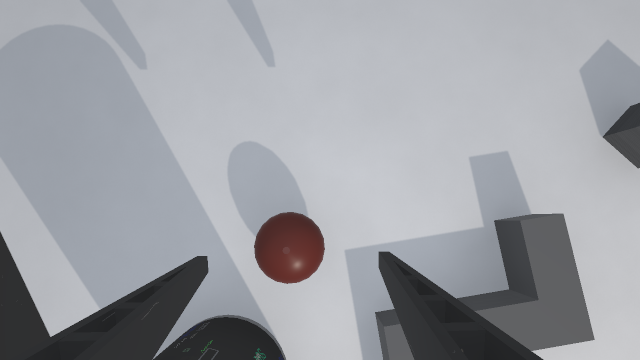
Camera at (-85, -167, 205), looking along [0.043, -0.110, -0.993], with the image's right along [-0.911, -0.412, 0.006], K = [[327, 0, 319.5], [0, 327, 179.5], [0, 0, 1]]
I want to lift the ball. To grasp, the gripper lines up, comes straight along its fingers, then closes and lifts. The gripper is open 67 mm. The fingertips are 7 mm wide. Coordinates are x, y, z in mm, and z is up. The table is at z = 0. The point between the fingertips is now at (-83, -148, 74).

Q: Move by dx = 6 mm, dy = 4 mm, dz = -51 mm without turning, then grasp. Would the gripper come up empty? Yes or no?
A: No

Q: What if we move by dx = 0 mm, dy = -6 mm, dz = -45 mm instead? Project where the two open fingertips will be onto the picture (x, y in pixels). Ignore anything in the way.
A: (241, 240) and (367, 237)

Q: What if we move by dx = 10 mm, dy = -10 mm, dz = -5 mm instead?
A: (202, 229) and (364, 226)

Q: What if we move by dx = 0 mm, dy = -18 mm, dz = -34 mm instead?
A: (246, 221) and (380, 218)

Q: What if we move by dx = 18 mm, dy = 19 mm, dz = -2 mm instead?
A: (146, 289) and (317, 284)
